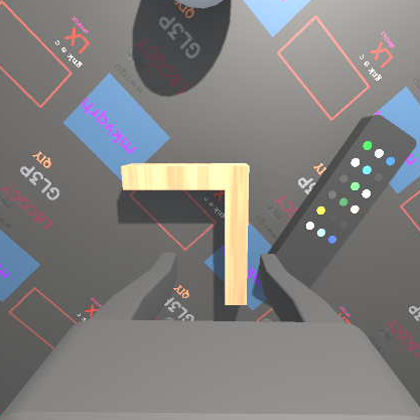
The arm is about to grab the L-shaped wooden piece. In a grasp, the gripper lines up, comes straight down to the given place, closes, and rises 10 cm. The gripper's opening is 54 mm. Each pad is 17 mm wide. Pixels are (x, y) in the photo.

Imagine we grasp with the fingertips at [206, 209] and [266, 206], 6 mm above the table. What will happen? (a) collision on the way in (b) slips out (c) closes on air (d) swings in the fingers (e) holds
e
